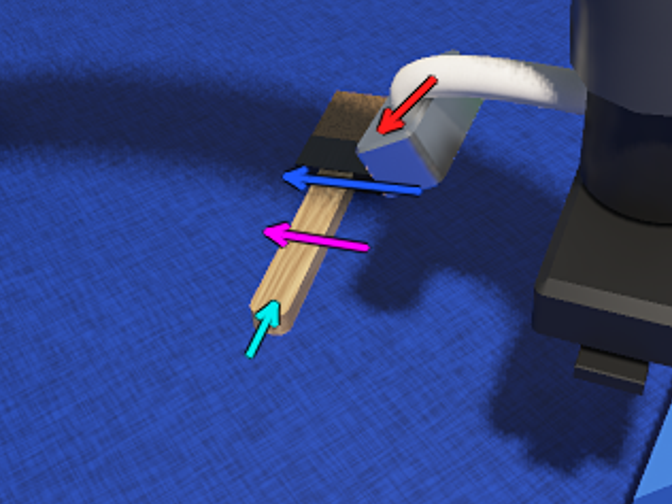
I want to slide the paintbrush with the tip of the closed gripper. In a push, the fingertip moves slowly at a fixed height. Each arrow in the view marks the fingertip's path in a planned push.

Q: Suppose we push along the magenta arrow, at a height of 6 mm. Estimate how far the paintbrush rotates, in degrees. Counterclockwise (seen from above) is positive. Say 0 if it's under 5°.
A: -21
